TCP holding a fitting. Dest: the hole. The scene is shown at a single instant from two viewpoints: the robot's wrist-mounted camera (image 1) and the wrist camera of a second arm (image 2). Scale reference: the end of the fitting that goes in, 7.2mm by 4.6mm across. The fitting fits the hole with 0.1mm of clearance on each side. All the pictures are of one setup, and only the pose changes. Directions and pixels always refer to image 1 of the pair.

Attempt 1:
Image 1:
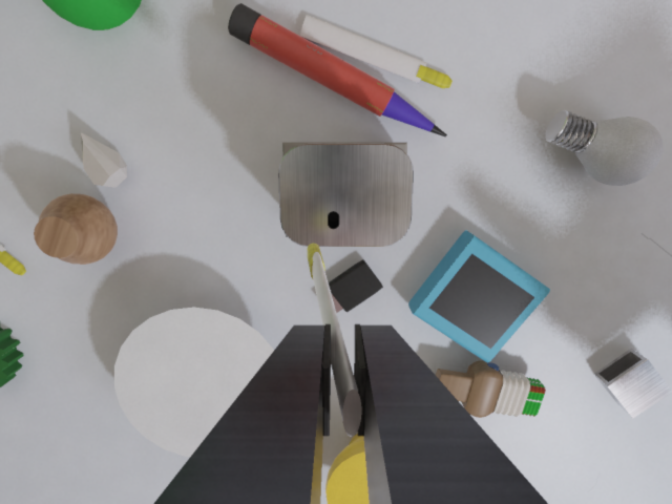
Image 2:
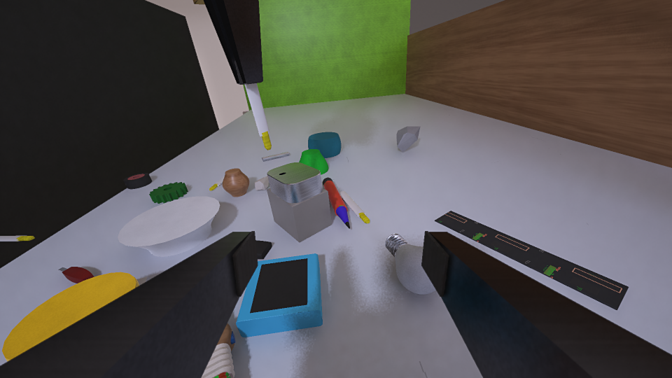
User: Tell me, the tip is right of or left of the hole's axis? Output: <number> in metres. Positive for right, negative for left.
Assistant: -0.0075
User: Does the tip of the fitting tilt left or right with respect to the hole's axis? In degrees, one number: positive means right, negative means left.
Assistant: -8
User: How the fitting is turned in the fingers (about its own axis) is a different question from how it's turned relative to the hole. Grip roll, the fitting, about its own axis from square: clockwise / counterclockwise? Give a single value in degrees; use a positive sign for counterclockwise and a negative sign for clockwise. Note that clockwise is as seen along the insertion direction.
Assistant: 0
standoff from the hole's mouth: 0.0265 m

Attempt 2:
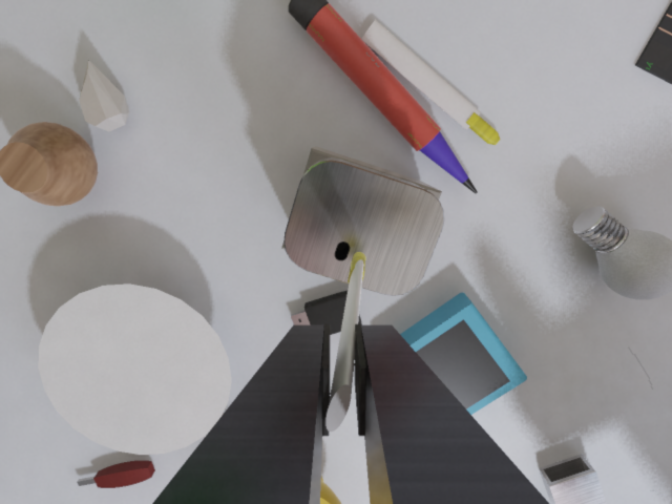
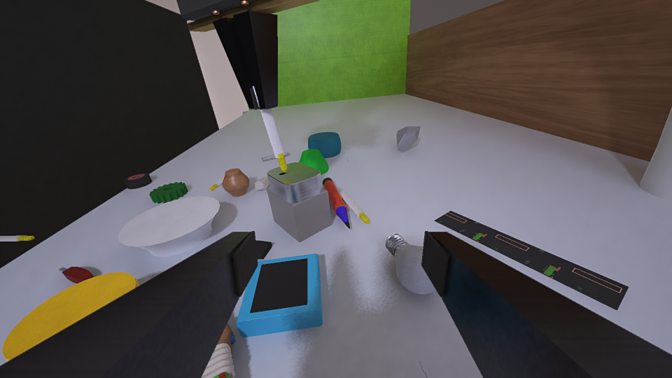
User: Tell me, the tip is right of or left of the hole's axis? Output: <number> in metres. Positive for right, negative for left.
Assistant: 0.0057
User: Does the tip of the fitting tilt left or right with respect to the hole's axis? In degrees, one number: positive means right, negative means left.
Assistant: 6
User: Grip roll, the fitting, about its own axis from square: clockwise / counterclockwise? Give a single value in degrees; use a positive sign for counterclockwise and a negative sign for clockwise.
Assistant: -17
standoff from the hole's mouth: 0.0043 m

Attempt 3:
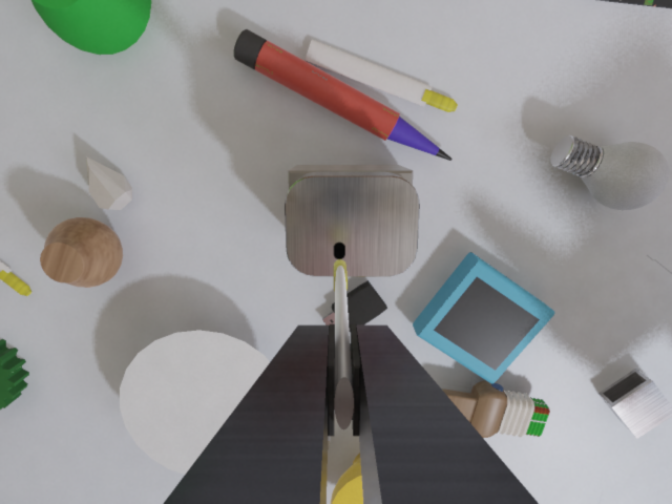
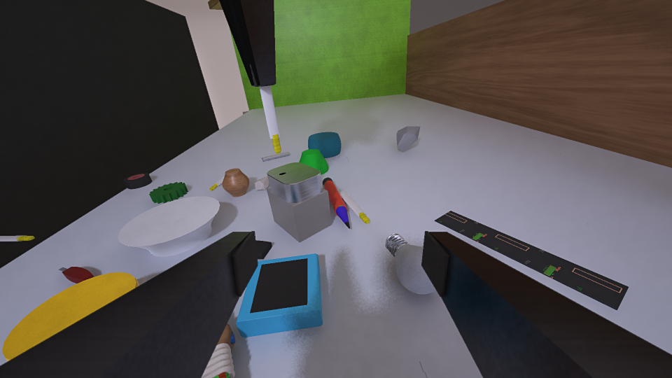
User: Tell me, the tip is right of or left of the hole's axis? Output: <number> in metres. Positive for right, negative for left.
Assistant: 0.0000
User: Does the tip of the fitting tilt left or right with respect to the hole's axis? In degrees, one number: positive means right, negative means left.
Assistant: 0
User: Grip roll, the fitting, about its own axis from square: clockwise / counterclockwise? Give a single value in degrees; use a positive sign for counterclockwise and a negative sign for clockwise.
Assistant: 0
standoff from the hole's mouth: 0.0222 m

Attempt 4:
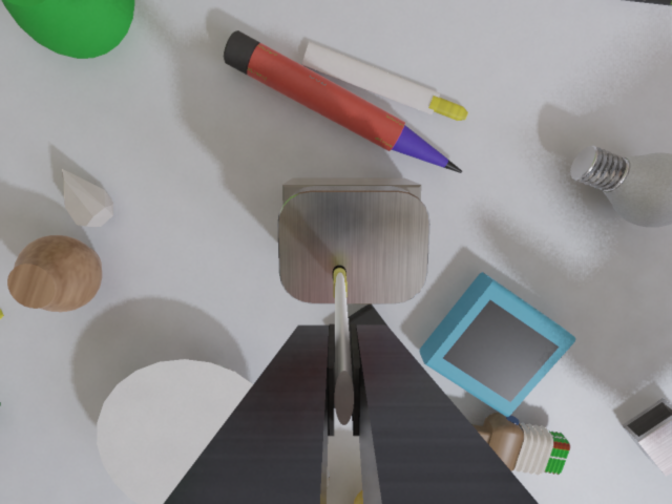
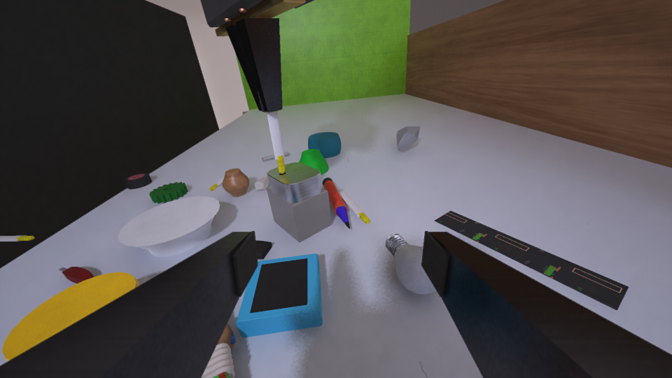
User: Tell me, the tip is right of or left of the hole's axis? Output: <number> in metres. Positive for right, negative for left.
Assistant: 0.0001
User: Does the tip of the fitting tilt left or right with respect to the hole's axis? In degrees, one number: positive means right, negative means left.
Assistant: 0
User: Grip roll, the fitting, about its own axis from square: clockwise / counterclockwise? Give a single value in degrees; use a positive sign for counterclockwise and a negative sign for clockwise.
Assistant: 0
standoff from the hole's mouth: 0.0007 m

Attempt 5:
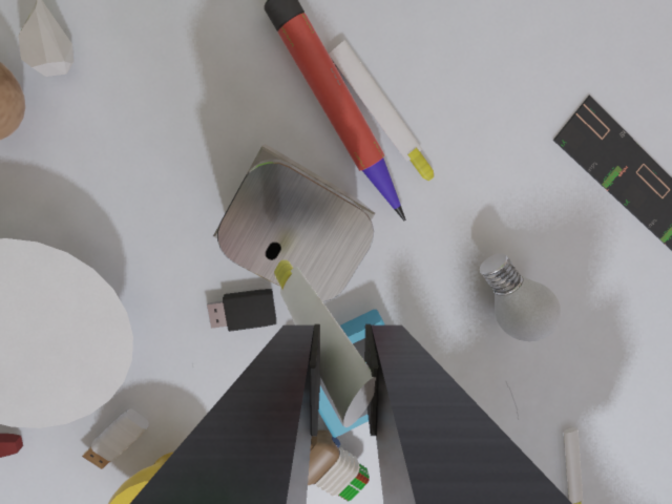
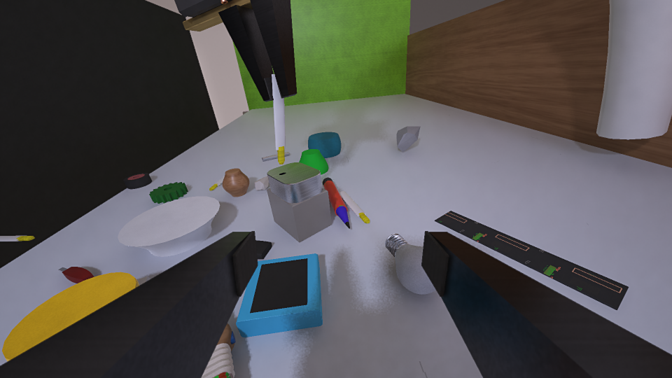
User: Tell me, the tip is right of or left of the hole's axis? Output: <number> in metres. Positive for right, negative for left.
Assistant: 0.0030
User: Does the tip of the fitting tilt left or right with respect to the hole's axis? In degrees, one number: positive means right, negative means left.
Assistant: -10
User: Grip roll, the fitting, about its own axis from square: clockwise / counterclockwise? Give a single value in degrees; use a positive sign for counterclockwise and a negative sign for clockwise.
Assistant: -32
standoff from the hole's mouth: 0.0120 m
